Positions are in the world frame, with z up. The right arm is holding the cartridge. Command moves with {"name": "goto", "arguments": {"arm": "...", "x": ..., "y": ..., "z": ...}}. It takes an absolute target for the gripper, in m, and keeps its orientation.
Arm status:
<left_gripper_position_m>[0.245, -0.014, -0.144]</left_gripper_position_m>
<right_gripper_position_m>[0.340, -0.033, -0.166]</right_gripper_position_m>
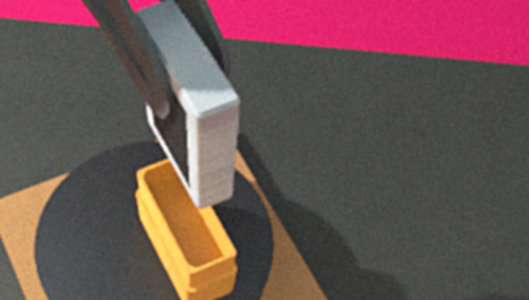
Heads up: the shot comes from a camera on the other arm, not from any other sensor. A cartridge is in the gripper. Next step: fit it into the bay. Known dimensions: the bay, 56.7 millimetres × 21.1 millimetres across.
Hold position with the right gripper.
{"name": "goto", "arguments": {"arm": "right", "x": 0.340, "y": -0.033, "z": -0.166}}
